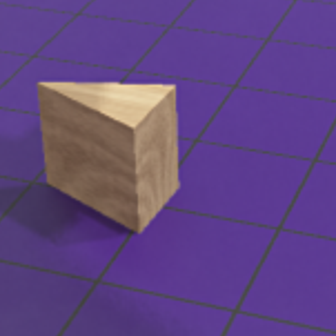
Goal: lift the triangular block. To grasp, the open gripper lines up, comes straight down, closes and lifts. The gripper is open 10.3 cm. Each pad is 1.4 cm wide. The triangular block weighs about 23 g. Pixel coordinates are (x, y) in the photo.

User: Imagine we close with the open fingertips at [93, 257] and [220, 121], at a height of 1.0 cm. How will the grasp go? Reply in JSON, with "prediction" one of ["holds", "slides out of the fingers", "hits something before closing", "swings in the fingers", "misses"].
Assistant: {"prediction": "holds"}
